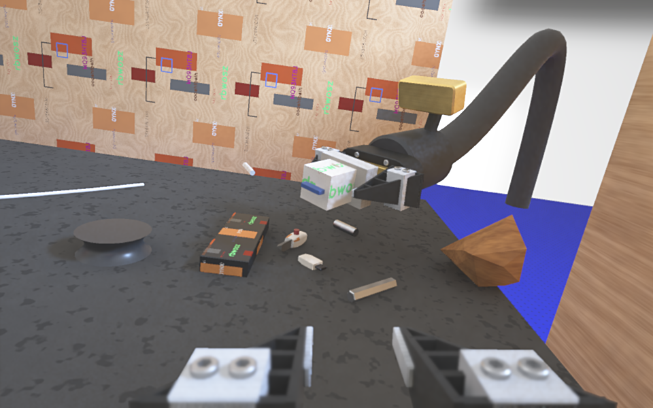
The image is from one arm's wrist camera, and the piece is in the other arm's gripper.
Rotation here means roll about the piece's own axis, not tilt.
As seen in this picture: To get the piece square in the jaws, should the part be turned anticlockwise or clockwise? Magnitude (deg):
Anticlockwise, 5.4 degrees
